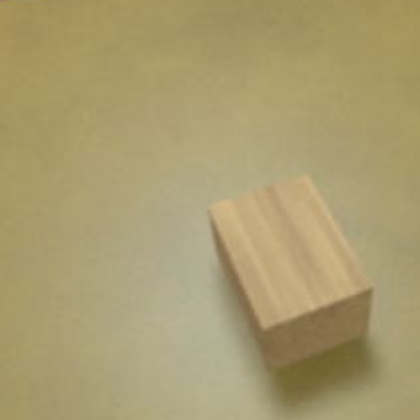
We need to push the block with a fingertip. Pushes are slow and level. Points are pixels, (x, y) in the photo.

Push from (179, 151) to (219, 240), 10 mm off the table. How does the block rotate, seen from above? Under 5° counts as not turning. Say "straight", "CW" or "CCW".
CCW
